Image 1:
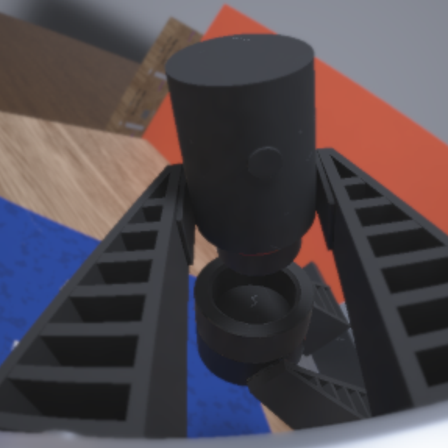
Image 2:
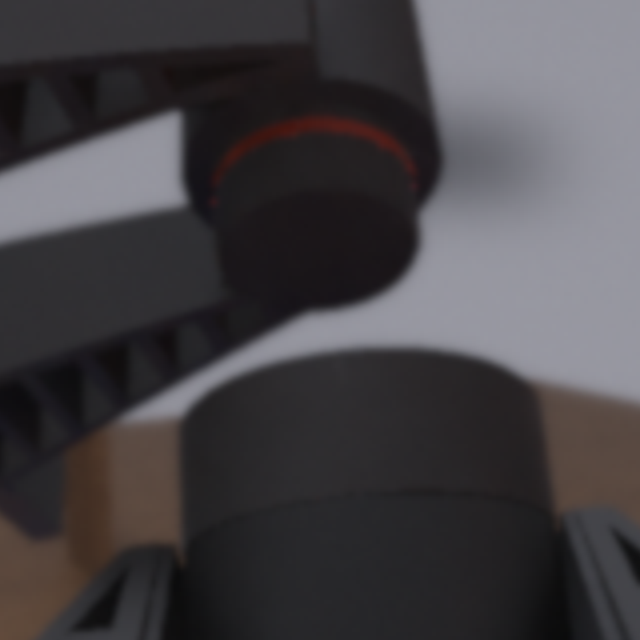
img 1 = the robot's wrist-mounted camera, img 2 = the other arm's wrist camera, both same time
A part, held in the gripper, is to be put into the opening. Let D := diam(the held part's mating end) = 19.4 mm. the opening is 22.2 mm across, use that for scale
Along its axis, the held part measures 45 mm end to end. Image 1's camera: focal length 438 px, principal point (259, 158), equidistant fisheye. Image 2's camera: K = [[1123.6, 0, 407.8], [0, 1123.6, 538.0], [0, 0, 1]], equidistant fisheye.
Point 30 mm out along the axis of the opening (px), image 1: (261, 192)
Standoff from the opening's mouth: 17.1 mm
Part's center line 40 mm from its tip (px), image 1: (241, 82)
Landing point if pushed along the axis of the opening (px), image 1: (255, 295)
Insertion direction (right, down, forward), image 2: [0.09, 0.96, -0.27]
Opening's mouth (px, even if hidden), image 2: (360, 422)
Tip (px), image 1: (259, 245)

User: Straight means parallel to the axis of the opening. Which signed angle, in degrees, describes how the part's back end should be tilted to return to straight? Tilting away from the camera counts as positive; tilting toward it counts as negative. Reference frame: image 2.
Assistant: -8°
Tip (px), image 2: (319, 255)
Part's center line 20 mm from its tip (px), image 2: (307, 107)
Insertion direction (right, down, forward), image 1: [-0.06, 0.87, 0.50]
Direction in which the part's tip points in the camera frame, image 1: [0.08, 0.83, 0.55]
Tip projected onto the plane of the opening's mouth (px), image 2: (330, 427)
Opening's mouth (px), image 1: (254, 288)

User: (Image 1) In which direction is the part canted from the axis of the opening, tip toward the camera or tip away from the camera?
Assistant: Away

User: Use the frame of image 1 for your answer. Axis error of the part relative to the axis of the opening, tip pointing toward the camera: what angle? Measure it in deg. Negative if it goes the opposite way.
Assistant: -4
